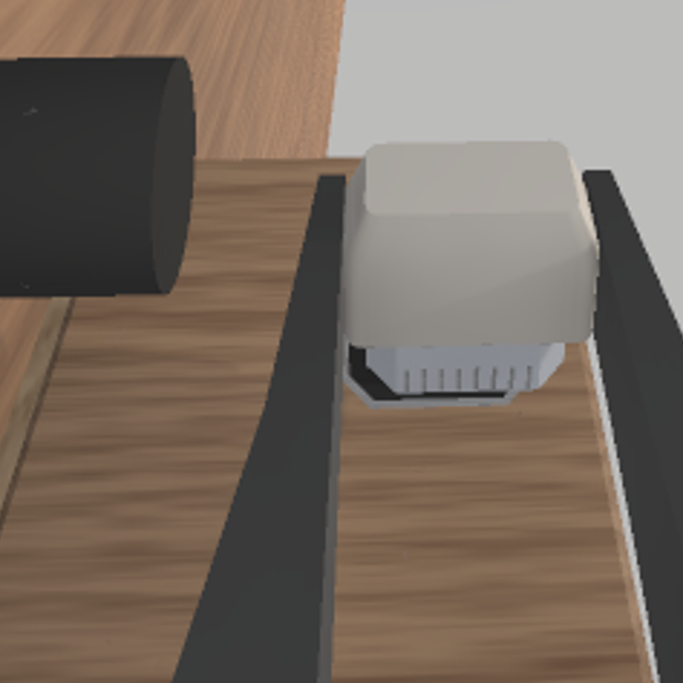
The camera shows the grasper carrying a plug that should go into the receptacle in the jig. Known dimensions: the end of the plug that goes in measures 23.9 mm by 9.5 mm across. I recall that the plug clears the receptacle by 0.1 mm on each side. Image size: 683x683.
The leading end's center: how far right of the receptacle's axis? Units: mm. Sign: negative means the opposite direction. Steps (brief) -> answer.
Leading end at [464, 357], receptacle at [437, 365]
Gap along the axis ≈ 13.4 mm
Pushed straight in, it lands at [462, 435]
Its miss has a component of 26.7 px right
Scale that way ≈ 7.69 px/mm
Offset = 26.7 / 7.69 = 3.5 mm
Answer: 3.5

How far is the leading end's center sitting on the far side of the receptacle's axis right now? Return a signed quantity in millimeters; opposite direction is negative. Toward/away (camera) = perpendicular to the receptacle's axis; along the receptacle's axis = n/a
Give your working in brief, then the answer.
Leading end at [464, 357], receptacle at [437, 365]
Gap along the axis ≈ 13.4 mm
Pushed straight in, it lands at [462, 435]
Its miss has a component of 68.5 px toward the camera
Scale that way ≈ 7.13 px/mm
Offset = 68.5 / 7.13 = 9.6 mm
Answer: -9.6

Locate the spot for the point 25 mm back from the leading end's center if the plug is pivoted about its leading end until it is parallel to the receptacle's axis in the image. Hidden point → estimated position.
[469, 195]

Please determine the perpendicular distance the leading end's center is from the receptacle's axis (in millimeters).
10.2 mm
